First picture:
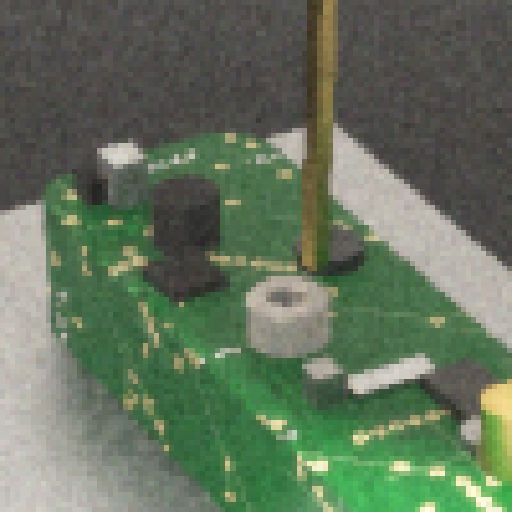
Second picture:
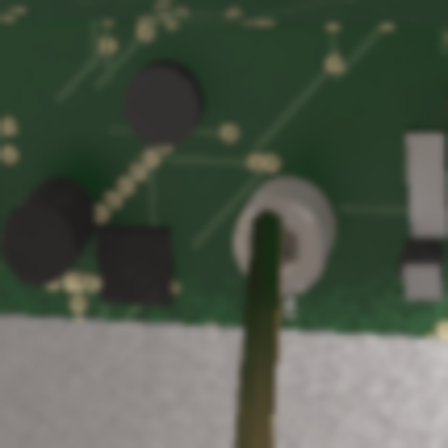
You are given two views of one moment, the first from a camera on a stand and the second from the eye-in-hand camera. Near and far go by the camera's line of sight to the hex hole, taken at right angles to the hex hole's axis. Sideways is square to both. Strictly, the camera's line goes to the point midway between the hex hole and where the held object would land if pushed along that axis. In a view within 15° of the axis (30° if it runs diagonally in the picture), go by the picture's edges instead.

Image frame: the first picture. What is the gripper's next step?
Tilt the held Allen key's tail end 12 degrees away from the camera, pivoting on its leading end. Move the held Allen key 2.9 mm left and 1.7 mm toward the camera. Then slide it straight in.
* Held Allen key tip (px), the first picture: (315, 261)
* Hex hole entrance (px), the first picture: (287, 295)
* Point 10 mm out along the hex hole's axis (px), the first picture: (285, 211)
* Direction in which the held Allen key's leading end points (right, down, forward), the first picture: [0.06, 0.72, 0.69]
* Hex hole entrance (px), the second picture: (278, 248)
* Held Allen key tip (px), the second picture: (267, 224)
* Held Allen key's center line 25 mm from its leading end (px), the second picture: (257, 399)
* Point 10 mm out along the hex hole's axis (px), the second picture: (252, 302)
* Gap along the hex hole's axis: 3.0 mm
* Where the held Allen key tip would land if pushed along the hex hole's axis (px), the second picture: (275, 210)
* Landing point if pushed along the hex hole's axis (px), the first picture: (315, 286)
